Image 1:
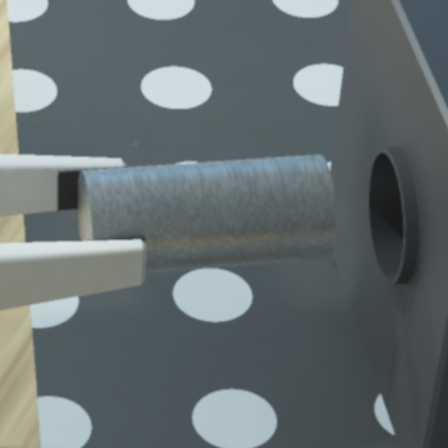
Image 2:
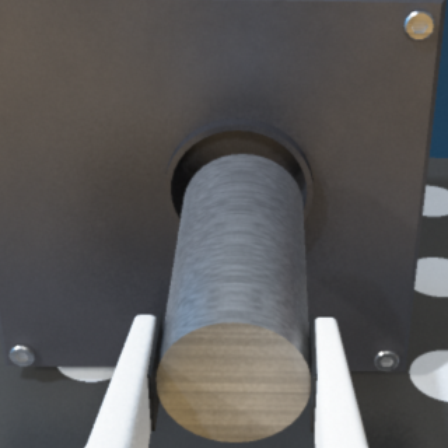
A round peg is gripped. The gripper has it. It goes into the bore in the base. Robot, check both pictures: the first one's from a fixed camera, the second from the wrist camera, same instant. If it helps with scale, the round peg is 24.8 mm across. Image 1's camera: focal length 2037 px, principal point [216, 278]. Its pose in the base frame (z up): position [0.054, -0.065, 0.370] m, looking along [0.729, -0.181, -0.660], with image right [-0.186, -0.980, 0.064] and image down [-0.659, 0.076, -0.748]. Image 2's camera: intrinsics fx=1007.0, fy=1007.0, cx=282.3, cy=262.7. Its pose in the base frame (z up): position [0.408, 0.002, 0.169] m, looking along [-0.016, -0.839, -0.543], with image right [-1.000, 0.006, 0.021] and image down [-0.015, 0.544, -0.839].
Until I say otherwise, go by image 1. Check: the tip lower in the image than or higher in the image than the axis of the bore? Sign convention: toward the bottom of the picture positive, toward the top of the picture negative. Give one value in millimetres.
-3.2
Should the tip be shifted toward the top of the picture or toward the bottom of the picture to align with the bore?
down
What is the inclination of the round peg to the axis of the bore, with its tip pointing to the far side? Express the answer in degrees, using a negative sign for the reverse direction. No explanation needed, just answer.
0
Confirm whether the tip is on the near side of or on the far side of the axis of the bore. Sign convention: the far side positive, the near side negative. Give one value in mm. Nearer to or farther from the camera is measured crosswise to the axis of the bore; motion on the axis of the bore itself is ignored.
-4.7
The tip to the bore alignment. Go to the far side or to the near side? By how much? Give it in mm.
far side, 4.7 mm
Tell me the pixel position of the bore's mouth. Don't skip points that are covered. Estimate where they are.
[385, 215]
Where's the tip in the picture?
[323, 206]
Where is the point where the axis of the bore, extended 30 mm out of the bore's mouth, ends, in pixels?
[264, 224]
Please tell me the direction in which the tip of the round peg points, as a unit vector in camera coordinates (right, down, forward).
[0.98, -0.08, 0.18]
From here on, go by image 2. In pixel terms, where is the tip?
[243, 207]
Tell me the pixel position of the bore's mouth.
[238, 192]
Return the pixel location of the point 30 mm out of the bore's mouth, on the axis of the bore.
[234, 265]
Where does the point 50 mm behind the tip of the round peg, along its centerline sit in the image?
[235, 358]
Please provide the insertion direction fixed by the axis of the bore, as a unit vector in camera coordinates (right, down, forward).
[-0.01, -0.54, 0.84]
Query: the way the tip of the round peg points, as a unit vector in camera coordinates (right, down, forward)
[-0.01, -0.54, 0.84]
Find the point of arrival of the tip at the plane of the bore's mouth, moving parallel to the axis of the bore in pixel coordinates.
[245, 170]
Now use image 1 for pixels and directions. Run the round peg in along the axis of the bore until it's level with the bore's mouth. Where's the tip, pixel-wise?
[390, 202]
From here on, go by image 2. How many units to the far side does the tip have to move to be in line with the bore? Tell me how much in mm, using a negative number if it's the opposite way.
5.6
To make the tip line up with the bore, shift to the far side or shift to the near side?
far side
